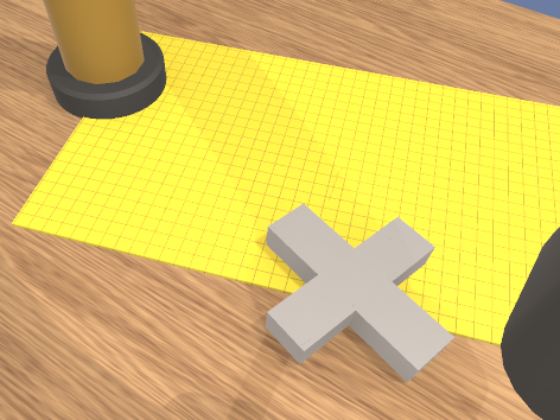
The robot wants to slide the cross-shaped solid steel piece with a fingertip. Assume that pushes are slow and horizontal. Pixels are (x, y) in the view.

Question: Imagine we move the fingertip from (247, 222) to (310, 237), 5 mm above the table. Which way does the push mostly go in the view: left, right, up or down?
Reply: right

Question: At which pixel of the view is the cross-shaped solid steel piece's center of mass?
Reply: (351, 286)

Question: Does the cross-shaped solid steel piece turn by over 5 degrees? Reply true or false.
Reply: true
